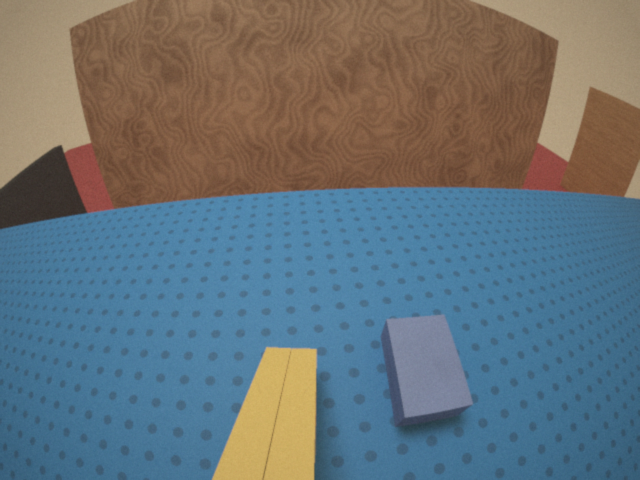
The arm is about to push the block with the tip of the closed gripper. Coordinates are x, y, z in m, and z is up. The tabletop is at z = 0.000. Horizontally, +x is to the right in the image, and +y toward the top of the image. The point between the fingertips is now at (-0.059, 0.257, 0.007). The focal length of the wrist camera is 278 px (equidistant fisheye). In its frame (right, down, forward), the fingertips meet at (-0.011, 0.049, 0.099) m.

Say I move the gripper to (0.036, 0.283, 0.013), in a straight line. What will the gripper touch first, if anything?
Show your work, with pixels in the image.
Path of the gripper's tip: (292, 366) to (492, 297)
Height above the table: 0.007 m to 0.013 m
After 0.030 m, a finger hits the block at (389, 333).
Answer: The block

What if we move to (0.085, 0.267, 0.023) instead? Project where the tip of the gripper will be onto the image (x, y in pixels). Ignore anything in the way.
(578, 298)

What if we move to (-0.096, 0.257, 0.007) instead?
(202, 359)

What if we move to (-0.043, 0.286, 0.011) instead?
(333, 302)

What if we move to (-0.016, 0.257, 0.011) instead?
(405, 359)

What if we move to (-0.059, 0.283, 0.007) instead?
(295, 313)
